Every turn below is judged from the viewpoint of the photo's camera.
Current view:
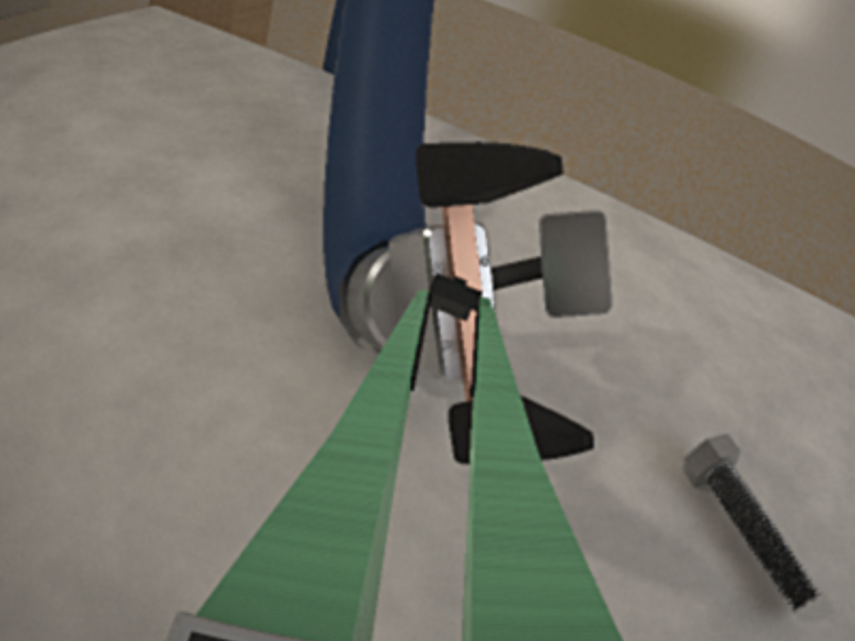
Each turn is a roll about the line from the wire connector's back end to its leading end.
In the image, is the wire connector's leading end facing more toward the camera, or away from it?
away
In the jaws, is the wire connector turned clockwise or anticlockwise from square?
clockwise
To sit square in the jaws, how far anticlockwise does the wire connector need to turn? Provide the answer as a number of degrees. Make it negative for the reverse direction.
16.1
